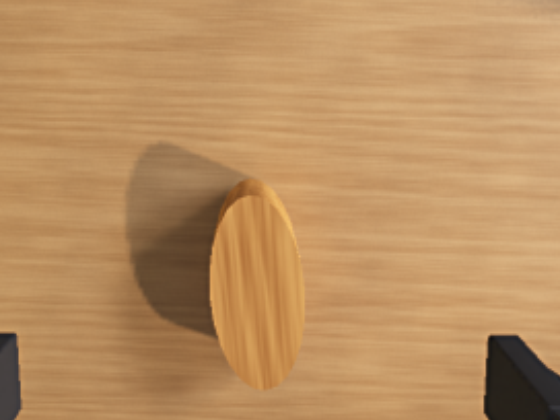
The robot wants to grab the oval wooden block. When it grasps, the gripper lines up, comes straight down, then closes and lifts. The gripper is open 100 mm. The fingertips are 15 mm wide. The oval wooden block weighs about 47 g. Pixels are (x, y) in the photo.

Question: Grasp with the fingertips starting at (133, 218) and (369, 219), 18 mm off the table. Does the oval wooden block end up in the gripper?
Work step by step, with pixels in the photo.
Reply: Way in: clear.
The fingers overlap it by 12 mm from their tips.
Width at the pads: 33 mm
Once gripped, the pads press on it about 15° from head-on.
Weight: about 47 g
Center of mass: (257, 280), 29 mm horizontally from the middle of where it's gripped
The pads can hold that.
Answer: Yes
